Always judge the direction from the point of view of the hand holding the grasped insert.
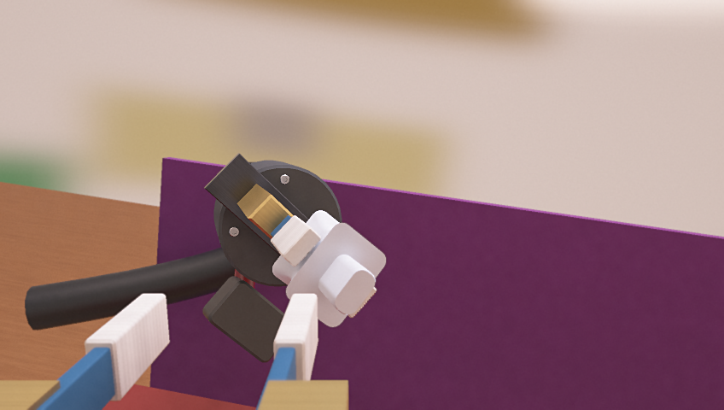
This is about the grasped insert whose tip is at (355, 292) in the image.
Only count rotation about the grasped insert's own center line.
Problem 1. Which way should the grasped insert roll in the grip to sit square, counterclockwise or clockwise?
counterclockwise

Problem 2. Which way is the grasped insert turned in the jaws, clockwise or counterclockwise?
clockwise
